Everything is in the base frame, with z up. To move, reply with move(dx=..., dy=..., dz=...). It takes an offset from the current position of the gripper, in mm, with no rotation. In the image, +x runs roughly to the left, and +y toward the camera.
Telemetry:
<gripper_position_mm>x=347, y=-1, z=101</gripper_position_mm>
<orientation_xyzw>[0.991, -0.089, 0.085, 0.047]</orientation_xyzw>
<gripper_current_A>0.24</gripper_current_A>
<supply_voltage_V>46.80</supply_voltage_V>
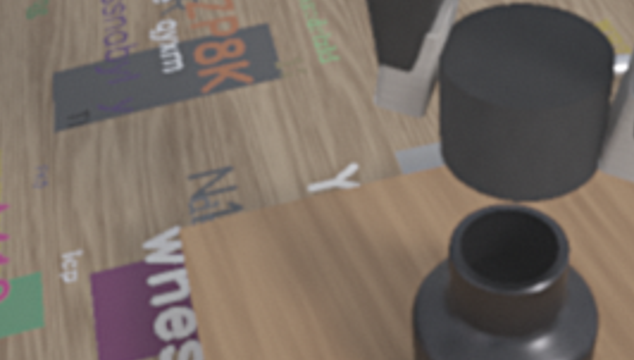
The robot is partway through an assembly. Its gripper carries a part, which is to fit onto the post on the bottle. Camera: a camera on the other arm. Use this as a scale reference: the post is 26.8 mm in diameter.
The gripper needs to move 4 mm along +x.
move(dx=4, dy=0, dz=0)

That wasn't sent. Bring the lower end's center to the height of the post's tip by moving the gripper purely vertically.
move(dx=0, dy=0, dz=-25)

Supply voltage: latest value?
46.80 V
